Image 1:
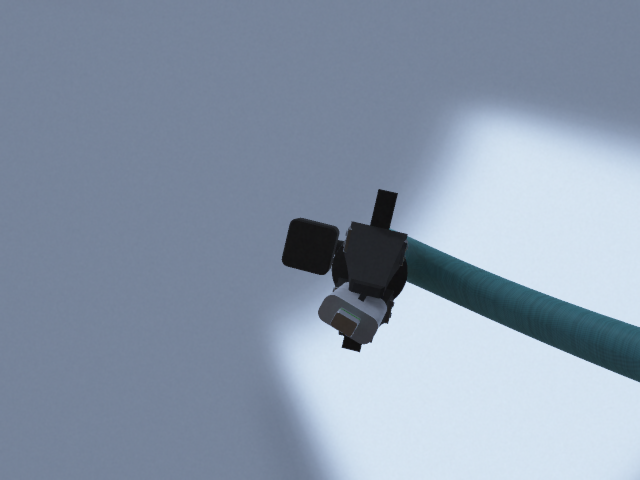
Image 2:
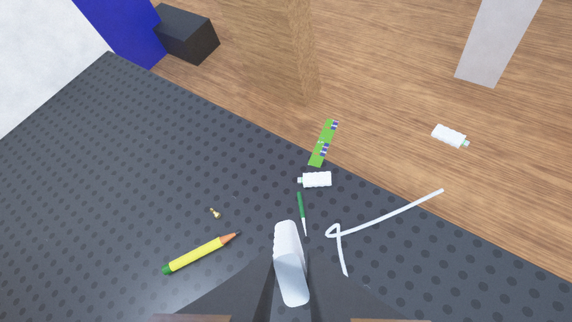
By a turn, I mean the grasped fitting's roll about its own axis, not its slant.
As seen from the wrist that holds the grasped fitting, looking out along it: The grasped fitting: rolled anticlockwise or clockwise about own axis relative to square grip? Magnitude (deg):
anticlockwise, 16°
